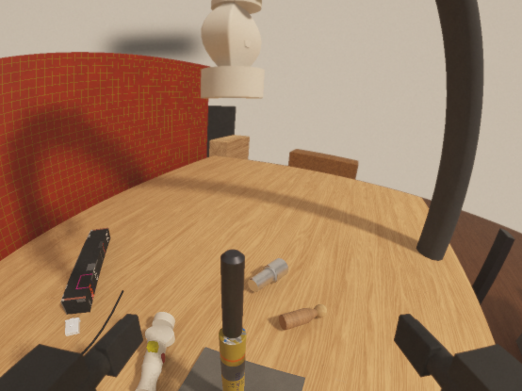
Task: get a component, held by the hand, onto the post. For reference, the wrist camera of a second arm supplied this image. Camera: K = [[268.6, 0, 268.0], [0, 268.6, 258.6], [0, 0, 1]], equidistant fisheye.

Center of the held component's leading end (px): (231, 97)
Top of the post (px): (232, 253)
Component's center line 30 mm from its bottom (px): (235, 20)
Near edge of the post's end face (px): (232, 257)
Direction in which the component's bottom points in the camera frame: [-0.05, 0.83, 0.55]
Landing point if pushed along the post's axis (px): (226, 247)
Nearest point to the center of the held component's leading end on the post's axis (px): (239, 97)
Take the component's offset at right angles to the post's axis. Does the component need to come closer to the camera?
Yes.
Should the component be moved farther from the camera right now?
No
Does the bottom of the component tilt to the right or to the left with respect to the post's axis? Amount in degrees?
Right, 2°
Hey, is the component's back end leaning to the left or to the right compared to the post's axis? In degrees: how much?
Left, 2°
